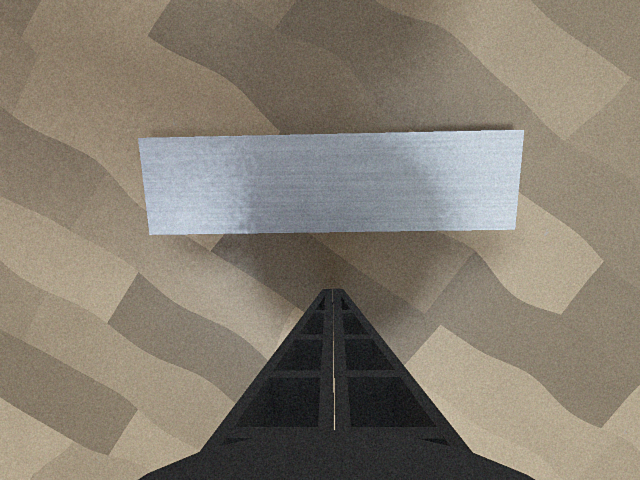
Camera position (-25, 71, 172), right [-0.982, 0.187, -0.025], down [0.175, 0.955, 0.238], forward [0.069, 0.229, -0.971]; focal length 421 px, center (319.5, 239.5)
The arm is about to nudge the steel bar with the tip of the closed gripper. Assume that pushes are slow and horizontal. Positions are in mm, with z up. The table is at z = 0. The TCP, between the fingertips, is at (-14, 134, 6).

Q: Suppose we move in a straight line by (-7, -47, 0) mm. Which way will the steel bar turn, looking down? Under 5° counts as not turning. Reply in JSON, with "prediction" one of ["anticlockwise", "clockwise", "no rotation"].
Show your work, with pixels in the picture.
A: The push goes from (332, 293) to (328, 178).
In the picture, it goes mostly up.
The center of mass is at (329, 182).
The push's line passes through the center of mass.
Pushing up, through the center of mass, slides it with almost no turn.
Answer: {"prediction": "no rotation"}
